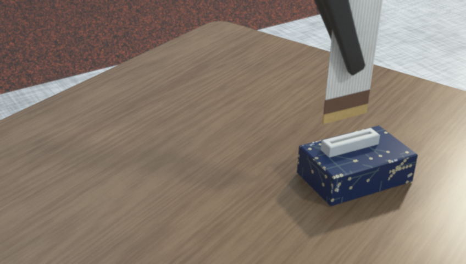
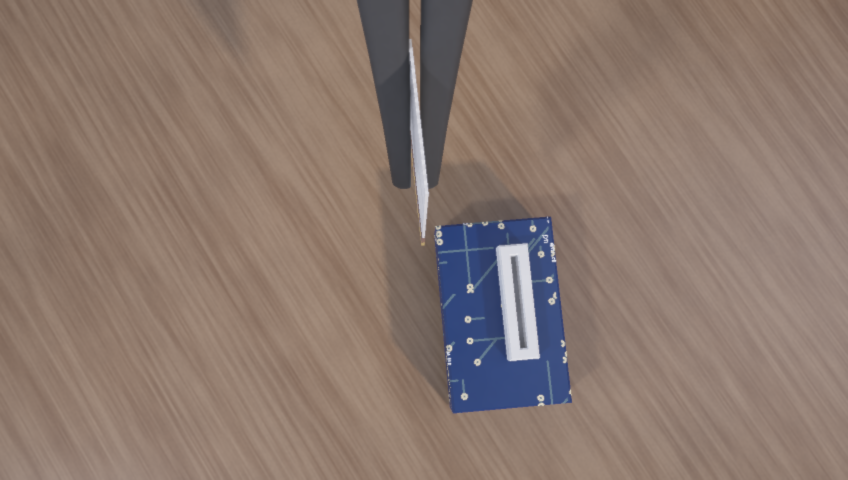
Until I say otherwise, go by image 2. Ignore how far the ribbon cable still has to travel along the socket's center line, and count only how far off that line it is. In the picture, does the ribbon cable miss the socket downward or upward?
It misses upward in the picture.
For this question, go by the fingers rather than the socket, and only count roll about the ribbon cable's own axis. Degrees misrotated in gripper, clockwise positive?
-6°
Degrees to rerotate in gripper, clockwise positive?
+6°
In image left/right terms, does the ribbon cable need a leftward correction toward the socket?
No
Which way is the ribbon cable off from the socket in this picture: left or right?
left
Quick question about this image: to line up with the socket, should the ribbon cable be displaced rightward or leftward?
It should be displaced rightward.
